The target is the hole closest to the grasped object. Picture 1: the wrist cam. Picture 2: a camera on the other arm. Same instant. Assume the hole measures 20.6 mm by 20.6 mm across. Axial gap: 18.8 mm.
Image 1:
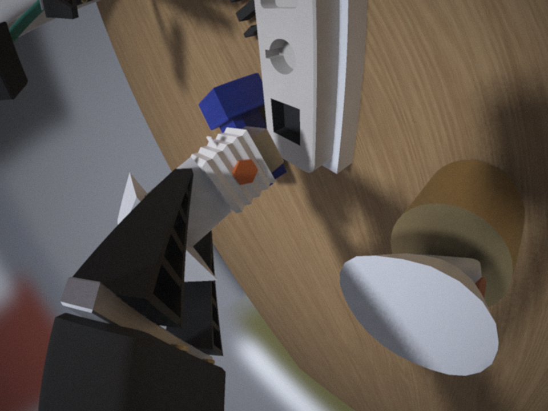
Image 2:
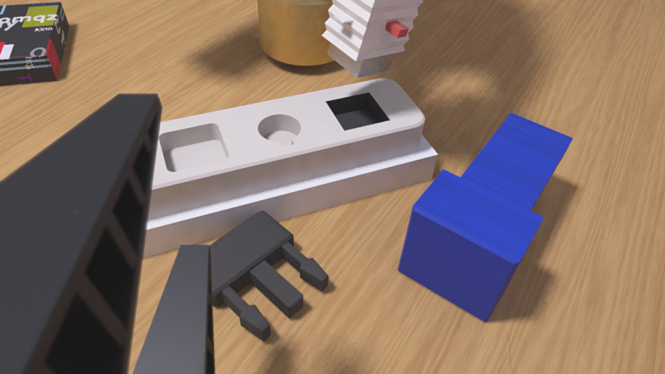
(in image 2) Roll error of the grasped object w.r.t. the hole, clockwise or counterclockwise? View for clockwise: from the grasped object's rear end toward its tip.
counterclockwise
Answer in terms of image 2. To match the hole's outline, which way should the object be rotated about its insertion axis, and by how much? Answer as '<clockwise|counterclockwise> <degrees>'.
clockwise 18
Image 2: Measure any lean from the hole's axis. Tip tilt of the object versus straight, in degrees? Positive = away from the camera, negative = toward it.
-6°
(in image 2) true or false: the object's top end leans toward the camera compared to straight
false
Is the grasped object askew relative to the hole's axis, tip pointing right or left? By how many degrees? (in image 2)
left, 11 degrees
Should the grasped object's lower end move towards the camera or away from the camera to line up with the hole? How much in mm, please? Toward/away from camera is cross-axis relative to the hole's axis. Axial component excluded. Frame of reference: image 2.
towards, 6 mm
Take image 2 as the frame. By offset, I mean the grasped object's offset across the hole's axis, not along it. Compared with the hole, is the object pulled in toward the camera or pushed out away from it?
Pushed out
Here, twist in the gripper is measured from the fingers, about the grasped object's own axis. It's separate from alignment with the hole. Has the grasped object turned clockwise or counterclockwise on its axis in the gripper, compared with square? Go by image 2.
counterclockwise
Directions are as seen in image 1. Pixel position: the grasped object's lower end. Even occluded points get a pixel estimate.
(265, 142)
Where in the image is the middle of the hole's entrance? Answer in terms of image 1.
(285, 121)
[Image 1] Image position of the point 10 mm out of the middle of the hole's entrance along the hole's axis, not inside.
(270, 128)
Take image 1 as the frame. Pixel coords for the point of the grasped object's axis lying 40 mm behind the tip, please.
(196, 199)
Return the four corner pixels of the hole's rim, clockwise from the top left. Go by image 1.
(270, 98), (299, 109), (300, 146), (273, 132)
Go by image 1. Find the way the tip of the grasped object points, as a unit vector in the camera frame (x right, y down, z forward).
[0.72, -0.65, 0.26]
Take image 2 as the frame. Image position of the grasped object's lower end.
(357, 63)
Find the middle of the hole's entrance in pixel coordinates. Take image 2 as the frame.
(357, 110)
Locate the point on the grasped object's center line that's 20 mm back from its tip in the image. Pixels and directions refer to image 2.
(372, 15)
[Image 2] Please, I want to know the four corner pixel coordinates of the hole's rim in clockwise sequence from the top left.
(325, 101), (369, 92), (390, 120), (344, 130)
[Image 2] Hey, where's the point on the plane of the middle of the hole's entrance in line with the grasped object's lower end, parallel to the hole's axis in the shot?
(354, 101)
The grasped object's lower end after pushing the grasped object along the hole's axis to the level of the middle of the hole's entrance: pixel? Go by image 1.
(294, 127)
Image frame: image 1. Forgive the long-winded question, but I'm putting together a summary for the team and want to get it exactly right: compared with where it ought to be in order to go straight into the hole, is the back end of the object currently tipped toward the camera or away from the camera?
Away
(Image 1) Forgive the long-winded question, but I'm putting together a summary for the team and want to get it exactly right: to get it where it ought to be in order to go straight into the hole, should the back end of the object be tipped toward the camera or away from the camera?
Toward
